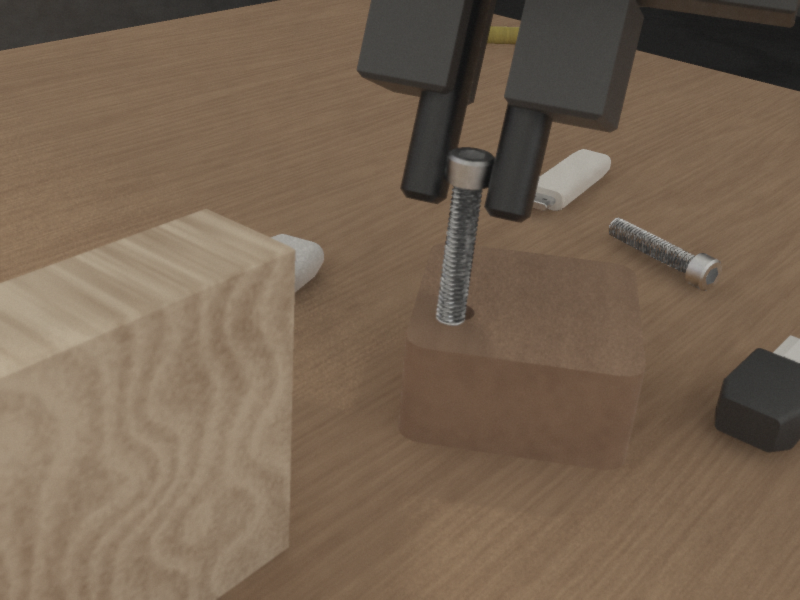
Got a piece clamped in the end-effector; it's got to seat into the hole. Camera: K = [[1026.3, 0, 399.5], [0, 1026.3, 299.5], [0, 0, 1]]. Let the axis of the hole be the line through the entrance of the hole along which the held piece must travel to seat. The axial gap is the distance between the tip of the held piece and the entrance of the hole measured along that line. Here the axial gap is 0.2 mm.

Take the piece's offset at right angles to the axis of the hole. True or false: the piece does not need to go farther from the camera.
False
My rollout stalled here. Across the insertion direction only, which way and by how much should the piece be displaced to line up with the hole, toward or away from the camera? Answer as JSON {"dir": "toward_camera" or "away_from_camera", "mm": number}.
{"dir": "away_from_camera", "mm": 4}
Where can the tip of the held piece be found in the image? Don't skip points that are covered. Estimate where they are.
(450, 319)
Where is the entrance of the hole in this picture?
(457, 311)
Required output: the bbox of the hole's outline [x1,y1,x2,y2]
[439, 302, 474, 320]
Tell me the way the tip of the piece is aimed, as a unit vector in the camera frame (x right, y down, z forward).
[-0.09, 0.88, 0.46]
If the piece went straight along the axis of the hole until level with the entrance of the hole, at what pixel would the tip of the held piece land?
(449, 320)
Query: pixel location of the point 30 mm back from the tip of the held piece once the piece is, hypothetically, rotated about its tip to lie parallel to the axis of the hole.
(464, 182)
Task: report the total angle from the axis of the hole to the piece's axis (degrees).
1.8 degrees
